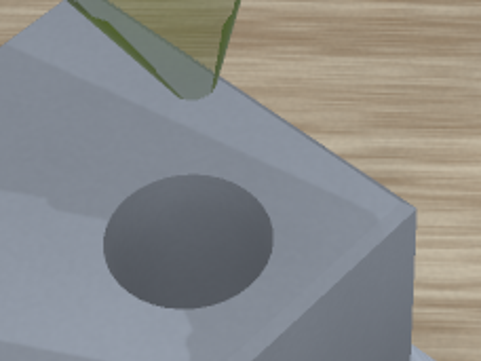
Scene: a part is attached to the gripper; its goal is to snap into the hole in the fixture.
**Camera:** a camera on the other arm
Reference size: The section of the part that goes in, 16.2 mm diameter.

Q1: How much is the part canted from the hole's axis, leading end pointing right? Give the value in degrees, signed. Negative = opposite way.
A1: 6

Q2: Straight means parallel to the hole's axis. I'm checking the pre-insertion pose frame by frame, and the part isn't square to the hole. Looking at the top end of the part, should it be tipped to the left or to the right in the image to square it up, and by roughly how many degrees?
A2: To the right, about 6°

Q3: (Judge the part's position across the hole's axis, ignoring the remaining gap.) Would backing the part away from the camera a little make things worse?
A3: No

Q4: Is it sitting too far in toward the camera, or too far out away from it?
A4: Too far in toward the camera

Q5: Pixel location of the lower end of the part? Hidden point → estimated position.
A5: (194, 82)

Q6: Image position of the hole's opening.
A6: (188, 240)

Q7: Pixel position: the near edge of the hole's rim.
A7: (199, 308)

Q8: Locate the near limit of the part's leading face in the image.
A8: (197, 99)

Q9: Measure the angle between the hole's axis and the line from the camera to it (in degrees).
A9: 39 deg

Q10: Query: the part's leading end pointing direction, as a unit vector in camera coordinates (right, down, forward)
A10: [0.08, 0.45, 0.89]

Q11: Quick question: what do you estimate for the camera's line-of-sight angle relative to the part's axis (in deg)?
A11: 45 deg

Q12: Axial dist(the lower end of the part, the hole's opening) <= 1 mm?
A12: no

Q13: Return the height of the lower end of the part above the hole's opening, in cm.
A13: 2.21 cm

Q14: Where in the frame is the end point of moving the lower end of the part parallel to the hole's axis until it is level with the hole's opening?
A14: (218, 246)

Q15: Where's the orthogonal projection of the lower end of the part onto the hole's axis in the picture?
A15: (159, 75)

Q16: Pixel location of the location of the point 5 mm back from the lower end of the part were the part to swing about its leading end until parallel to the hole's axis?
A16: (187, 37)
